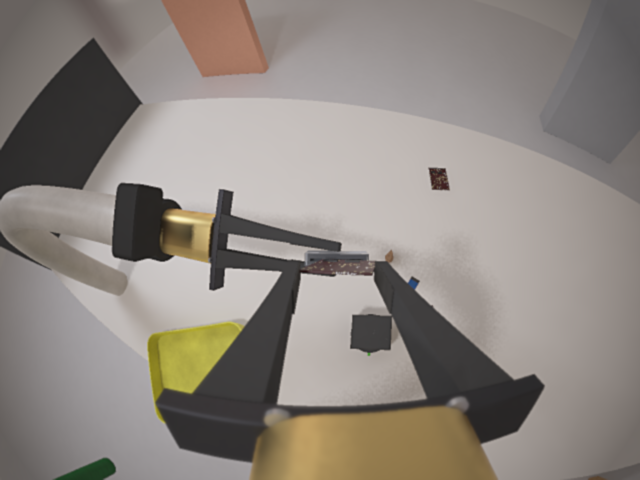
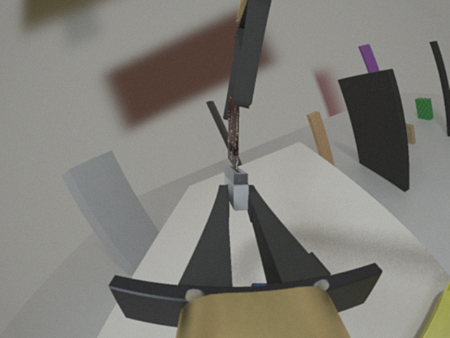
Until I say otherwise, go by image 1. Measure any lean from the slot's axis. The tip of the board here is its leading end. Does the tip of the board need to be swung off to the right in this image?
No.
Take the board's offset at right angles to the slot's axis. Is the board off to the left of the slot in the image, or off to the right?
It's off to the right.
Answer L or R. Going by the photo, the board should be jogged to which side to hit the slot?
L
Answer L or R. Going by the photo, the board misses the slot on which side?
R
